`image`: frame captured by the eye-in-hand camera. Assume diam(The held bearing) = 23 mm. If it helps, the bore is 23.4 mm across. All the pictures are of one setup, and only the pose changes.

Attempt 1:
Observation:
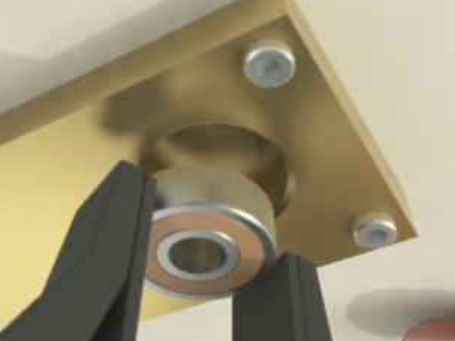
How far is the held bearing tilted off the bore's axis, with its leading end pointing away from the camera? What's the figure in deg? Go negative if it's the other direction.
-3

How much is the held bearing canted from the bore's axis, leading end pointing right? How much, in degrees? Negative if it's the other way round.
-1

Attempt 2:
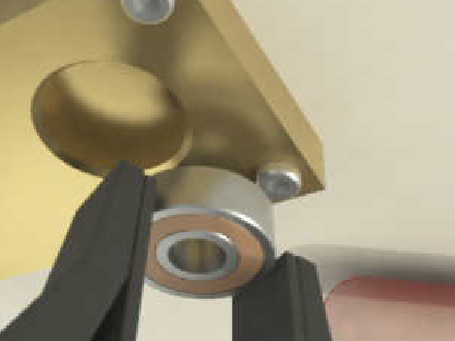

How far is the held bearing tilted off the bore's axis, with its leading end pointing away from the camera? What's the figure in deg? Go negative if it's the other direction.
0

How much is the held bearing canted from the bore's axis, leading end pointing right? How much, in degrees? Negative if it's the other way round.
-3

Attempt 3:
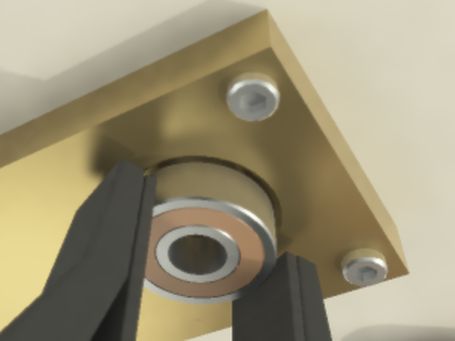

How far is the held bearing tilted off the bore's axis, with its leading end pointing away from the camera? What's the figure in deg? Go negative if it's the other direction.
0

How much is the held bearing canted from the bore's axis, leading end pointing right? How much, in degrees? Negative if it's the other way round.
0

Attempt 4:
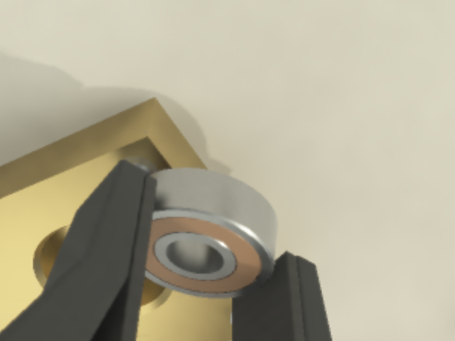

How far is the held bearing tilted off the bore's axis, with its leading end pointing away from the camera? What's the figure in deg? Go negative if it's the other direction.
-10

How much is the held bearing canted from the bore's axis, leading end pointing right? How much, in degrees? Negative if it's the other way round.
+6

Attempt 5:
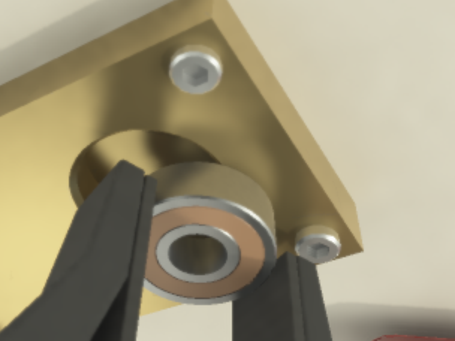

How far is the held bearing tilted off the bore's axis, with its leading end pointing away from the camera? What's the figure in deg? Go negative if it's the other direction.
+3

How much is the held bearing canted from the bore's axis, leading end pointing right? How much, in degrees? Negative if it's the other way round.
-1

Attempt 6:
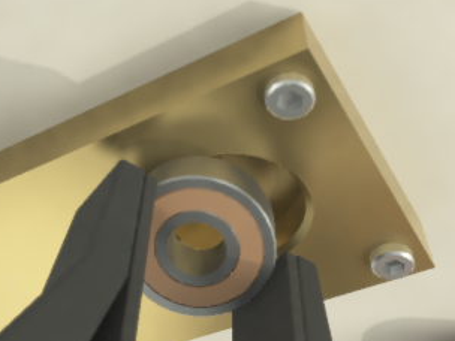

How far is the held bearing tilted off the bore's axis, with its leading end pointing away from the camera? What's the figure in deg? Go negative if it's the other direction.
+18

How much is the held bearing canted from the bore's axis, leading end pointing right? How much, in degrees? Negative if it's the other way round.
+2

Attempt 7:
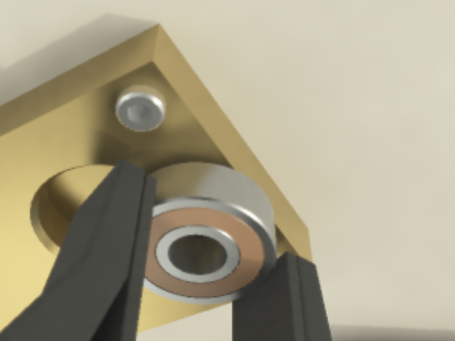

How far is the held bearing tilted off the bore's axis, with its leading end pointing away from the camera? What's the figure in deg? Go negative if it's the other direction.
0

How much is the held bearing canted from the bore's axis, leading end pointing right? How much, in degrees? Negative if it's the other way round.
0

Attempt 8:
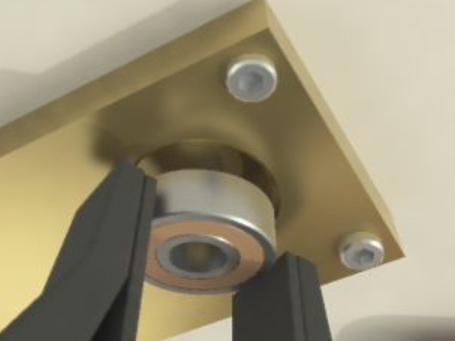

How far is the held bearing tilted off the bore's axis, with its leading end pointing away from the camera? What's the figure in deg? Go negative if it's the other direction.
-12

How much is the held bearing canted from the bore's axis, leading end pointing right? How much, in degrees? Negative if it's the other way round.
0
